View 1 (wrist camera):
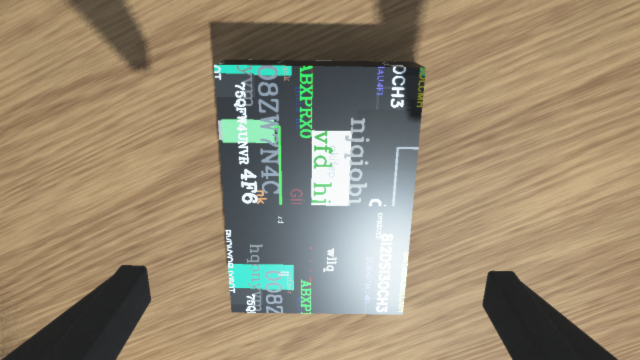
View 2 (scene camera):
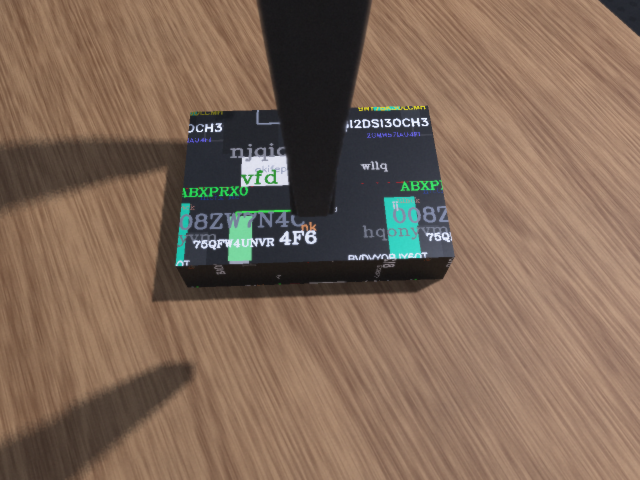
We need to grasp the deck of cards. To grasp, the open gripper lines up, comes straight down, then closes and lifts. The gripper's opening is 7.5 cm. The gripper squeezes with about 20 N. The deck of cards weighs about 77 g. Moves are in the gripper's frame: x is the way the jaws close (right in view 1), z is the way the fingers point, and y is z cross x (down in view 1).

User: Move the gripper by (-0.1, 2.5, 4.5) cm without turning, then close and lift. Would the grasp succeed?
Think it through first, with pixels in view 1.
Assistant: Open fingertips: (204, 270) and (425, 274)
Their height above the table: 2.2 cm
Way in: clear.
Between the pads: nothing. They close 0.4 cm short of it.
Answer: No

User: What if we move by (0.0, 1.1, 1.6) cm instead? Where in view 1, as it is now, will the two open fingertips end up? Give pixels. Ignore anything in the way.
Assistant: (176, 284) and (457, 288)

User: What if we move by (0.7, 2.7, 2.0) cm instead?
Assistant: (210, 324) and (469, 327)

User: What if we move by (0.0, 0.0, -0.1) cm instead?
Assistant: (148, 286) and (485, 291)
